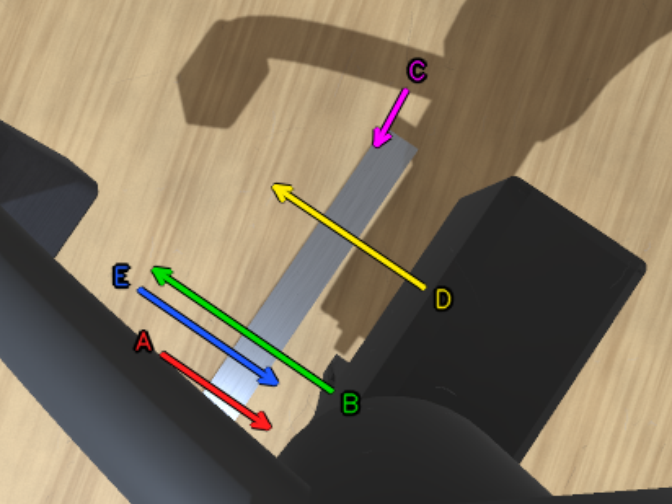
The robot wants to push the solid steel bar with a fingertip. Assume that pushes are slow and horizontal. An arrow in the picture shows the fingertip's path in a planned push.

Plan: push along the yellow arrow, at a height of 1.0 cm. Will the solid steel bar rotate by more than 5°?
Yes.
